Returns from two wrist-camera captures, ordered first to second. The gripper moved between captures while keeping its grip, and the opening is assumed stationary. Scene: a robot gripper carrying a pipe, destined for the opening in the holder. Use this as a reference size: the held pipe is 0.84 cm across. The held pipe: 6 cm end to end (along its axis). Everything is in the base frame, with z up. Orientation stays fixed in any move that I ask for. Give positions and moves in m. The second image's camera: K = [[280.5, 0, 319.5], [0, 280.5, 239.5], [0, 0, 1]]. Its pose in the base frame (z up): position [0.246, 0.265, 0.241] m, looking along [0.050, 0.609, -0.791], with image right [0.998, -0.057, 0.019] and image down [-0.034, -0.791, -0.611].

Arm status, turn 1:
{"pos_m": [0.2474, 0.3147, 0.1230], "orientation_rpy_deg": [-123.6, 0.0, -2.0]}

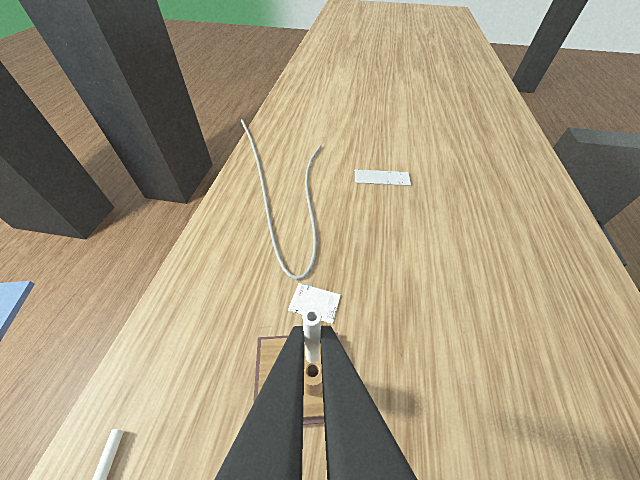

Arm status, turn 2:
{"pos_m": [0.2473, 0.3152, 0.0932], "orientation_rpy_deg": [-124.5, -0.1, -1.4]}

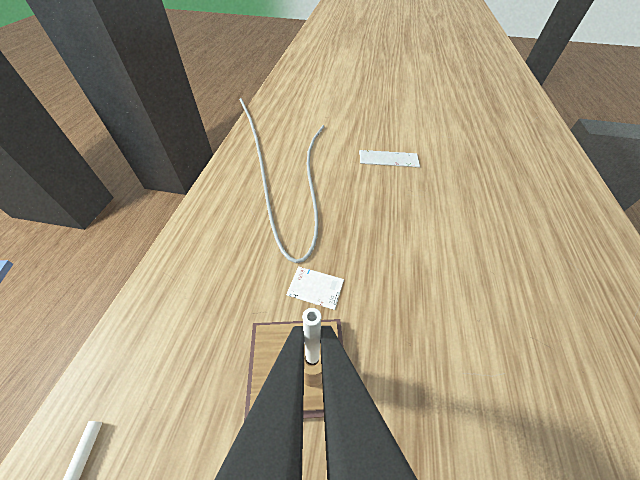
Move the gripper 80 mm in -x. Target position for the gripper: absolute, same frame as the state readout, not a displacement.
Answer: [0.1673, 0.3152, 0.0932]
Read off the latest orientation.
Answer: [-124.5, -0.1, -1.4]
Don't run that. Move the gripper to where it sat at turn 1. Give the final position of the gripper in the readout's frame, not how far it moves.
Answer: [0.2474, 0.3147, 0.1230]
